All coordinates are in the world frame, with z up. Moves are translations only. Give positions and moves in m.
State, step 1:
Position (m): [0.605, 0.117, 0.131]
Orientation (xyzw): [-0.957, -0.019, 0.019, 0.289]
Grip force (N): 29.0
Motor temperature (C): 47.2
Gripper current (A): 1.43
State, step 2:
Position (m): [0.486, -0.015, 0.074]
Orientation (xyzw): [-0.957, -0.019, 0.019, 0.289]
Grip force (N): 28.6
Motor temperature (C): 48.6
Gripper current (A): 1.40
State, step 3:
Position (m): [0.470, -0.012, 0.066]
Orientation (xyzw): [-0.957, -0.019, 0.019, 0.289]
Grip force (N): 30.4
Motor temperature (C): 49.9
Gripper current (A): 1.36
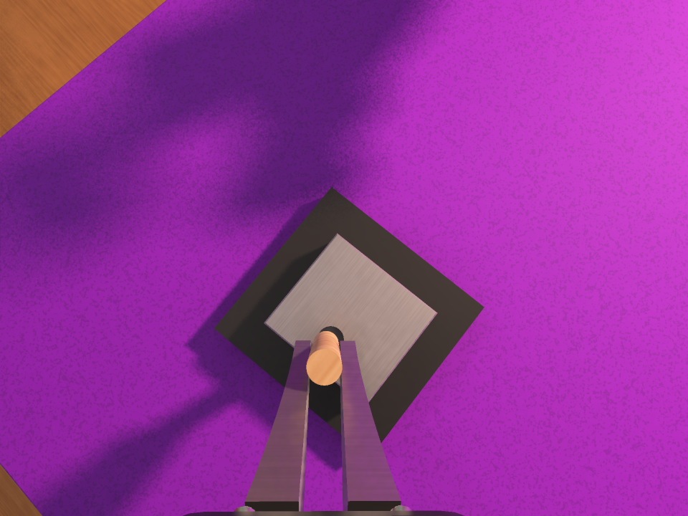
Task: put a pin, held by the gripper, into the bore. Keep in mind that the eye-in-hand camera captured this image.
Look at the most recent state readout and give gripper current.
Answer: 1.36 A

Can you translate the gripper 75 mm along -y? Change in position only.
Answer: [0.000, -0.075, 0.000]

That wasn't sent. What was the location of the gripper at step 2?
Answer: [0.486, -0.015, 0.074]
